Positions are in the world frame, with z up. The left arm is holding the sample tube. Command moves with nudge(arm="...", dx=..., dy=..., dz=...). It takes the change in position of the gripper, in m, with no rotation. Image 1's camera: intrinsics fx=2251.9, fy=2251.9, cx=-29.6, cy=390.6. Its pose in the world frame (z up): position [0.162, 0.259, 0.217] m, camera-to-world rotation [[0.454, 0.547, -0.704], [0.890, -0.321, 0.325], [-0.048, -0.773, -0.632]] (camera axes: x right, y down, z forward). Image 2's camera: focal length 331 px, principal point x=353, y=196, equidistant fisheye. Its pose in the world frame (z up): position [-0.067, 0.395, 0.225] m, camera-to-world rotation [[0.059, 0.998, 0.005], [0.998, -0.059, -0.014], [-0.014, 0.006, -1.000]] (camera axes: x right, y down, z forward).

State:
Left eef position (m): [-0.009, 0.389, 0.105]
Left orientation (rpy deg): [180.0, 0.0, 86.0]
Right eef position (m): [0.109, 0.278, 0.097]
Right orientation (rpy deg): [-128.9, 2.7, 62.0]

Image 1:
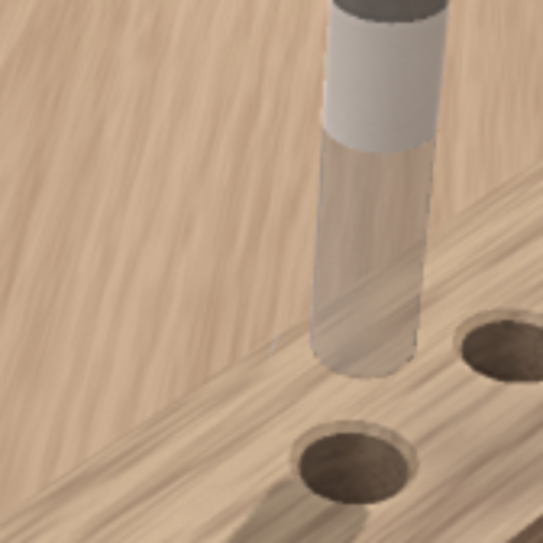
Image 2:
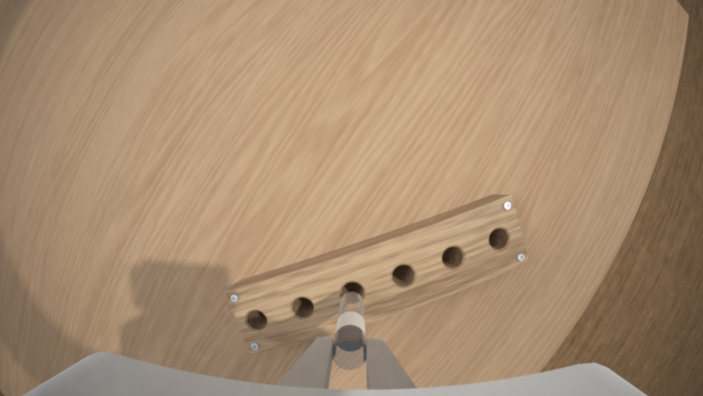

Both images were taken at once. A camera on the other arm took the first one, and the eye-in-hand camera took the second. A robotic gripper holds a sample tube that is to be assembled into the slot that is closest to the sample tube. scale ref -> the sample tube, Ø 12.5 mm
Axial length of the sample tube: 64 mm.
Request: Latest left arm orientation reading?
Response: [180.0, 0.0, 86.0]
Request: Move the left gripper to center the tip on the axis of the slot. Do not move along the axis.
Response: nudge(arm="left", dx=0.000, dy=0.000, dz=0.000)
